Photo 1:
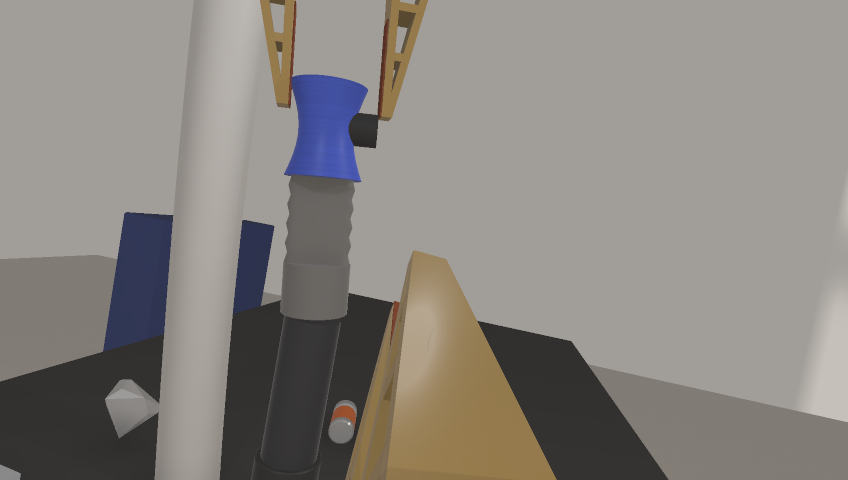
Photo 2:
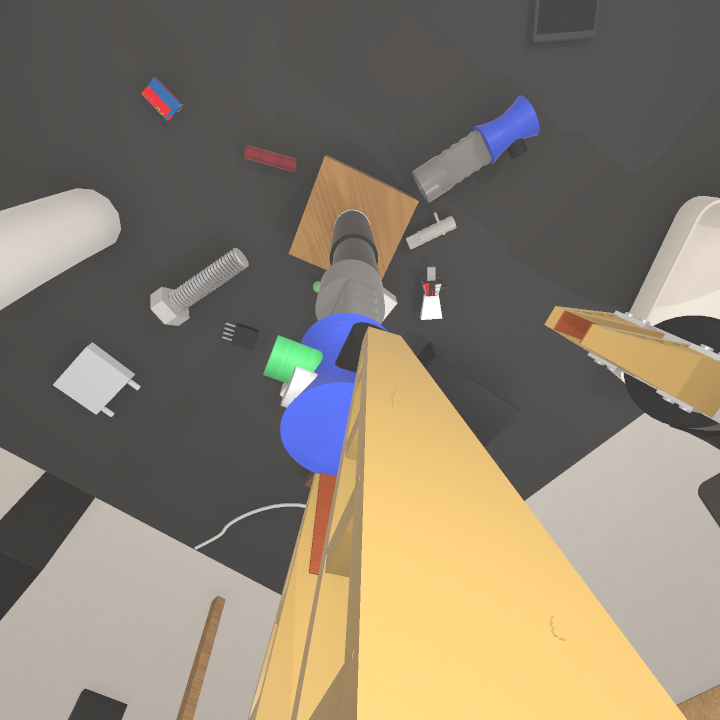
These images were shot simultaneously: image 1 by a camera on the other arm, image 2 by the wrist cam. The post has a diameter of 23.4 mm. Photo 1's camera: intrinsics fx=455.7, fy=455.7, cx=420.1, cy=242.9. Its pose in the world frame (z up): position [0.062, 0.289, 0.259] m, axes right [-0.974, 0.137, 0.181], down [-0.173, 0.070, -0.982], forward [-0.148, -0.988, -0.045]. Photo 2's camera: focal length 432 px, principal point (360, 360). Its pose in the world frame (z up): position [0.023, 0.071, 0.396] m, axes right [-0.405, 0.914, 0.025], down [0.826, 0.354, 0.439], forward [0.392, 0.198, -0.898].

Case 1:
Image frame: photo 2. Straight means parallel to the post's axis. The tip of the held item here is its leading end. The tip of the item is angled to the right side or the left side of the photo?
It is angled to the right side.

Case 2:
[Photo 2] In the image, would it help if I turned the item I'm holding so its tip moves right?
No

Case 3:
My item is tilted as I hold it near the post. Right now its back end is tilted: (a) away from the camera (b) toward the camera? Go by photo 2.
a

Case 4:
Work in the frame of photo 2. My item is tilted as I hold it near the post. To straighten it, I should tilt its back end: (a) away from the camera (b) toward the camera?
b

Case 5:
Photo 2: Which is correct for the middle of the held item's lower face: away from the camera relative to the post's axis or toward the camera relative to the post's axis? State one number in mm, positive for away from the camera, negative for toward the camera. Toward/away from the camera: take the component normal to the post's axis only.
-0.8

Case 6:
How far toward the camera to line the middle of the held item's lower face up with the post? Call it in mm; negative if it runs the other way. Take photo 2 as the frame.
-0.8

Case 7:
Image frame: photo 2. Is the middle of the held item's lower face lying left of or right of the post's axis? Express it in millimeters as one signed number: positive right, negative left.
-1.8

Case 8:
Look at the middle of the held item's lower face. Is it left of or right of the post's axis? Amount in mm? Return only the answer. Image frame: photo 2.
Left, 1.8 mm

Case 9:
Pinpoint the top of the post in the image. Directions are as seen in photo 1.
(313, 317)

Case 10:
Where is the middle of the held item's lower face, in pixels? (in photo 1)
(314, 312)

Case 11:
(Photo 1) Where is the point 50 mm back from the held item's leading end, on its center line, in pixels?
(322, 194)

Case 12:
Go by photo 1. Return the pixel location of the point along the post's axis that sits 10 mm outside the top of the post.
(317, 293)

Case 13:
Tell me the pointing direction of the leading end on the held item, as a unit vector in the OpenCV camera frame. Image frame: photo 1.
[-0.08, 0.99, 0.07]

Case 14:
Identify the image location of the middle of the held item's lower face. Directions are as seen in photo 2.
(351, 289)

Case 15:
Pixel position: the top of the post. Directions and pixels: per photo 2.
(355, 290)

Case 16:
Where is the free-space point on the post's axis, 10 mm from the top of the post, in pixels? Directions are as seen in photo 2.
(356, 297)

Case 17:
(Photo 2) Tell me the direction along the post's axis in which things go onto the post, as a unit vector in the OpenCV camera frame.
[-0.02, -0.44, 0.90]

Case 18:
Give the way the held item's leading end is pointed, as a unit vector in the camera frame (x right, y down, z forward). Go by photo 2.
[0.01, -0.52, 0.85]

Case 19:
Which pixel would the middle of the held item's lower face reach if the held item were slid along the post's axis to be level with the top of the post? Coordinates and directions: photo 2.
(351, 288)

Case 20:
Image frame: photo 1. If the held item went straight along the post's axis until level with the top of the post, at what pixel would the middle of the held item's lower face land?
(313, 315)
